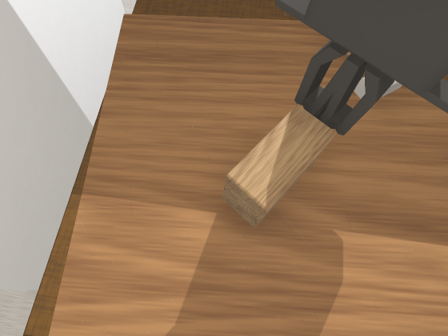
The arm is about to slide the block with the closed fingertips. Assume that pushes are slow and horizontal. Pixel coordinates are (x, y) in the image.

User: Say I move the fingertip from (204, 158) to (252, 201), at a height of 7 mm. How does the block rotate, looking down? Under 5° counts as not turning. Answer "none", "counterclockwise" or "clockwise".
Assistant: counterclockwise
